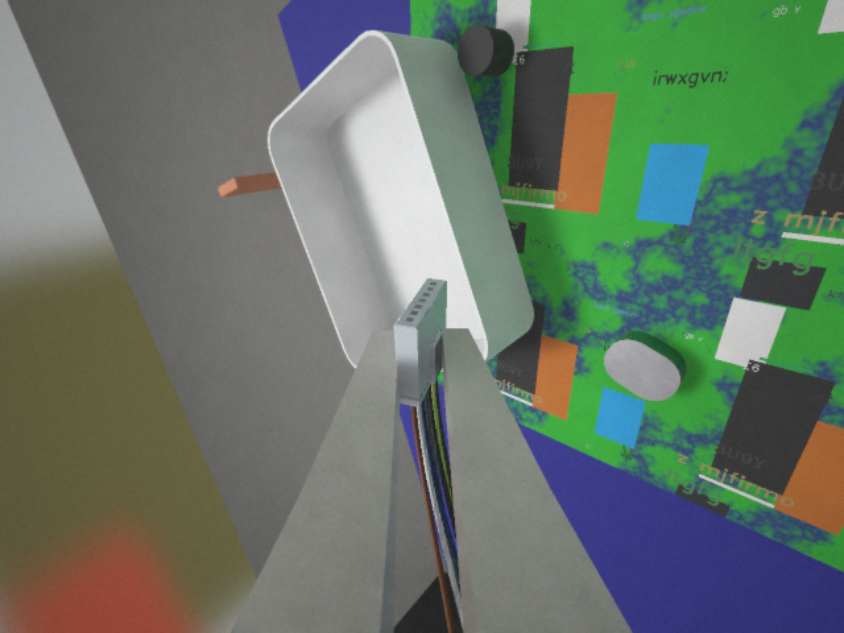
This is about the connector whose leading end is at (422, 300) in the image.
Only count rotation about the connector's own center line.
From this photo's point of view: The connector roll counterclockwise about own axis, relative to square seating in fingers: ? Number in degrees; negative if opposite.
-20

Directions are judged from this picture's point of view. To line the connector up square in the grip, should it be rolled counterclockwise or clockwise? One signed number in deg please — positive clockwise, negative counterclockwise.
-20

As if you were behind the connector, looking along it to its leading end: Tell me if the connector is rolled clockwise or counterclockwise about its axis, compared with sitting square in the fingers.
Counterclockwise
